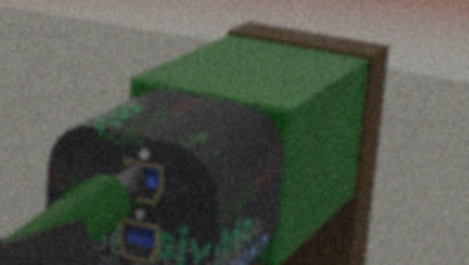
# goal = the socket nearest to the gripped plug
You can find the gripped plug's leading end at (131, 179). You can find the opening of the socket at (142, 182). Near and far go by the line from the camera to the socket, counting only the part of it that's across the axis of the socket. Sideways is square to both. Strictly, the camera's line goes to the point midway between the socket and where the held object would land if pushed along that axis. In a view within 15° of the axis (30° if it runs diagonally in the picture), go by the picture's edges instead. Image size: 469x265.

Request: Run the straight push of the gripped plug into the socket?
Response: Not yet. Tilt the gripped plug's rear end 4° toward the top of the picture and 3° nearer to the camera, pivoting on its tip. Turn it 29° clockwise, as seen from its rear end. Move the gripped plug 1.8 mm toward the bottom of the picture and 3.1 mm further from the camera. Then slide it straight in.
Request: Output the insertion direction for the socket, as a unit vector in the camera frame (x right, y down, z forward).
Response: [0.37, -0.16, 0.92]
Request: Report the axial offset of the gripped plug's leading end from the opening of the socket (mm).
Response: 8.5 mm
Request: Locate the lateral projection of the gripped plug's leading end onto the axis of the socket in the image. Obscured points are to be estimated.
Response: (125, 192)
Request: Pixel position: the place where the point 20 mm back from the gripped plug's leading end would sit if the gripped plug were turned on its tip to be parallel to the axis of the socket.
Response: (87, 206)
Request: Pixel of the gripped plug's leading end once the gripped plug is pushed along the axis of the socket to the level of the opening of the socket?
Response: (148, 169)
